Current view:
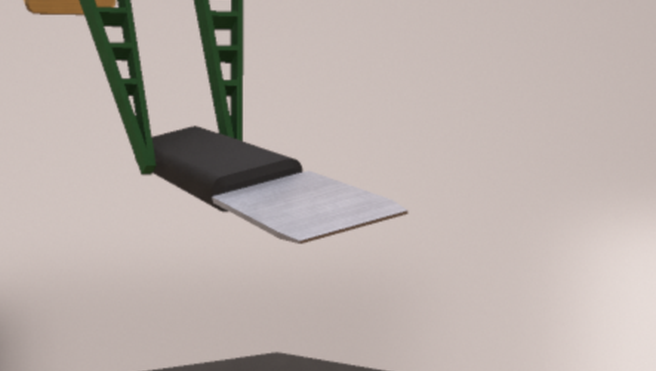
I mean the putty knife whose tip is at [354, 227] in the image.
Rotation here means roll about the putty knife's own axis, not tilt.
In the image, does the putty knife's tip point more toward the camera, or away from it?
Toward
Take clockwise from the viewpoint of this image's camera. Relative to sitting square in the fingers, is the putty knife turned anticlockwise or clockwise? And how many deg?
Anticlockwise, 14.2 degrees
